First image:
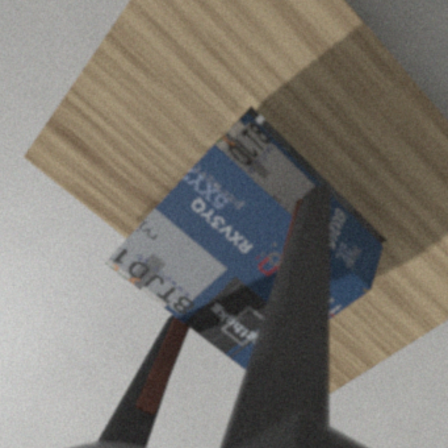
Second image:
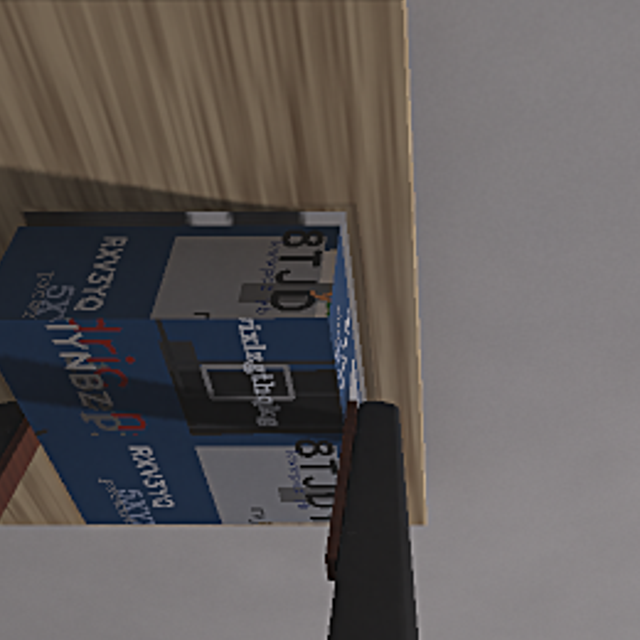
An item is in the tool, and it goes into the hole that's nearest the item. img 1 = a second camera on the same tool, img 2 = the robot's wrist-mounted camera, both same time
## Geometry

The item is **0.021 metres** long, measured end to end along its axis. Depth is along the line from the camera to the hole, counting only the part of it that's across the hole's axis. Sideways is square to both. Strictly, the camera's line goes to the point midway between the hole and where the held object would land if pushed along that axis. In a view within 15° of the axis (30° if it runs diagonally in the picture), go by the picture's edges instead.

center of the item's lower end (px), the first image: [262, 234]
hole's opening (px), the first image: [264, 231]
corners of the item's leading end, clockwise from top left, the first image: [247, 112], [383, 245], [273, 328], [145, 223]
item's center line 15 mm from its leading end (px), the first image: [244, 263]
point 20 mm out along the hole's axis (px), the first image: [240, 269]
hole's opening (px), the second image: [215, 335]
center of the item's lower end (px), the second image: [213, 343]
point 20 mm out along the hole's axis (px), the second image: [193, 420]
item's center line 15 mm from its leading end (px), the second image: [198, 406]
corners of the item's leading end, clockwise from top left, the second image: [18, 226], [340, 224], [365, 434], [114, 435]
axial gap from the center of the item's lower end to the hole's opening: 0.2 cm
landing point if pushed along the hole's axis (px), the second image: [215, 335]
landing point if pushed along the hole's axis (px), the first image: [264, 231]
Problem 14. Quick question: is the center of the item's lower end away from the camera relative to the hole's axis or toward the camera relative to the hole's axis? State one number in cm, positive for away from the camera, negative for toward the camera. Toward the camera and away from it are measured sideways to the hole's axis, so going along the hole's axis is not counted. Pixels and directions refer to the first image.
0.0
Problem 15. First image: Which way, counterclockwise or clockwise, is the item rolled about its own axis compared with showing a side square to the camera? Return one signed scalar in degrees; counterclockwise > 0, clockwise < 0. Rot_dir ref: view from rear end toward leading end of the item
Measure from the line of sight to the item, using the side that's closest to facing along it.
-12.4
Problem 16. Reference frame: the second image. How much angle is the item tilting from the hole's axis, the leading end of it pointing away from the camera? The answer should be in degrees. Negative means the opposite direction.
0.2
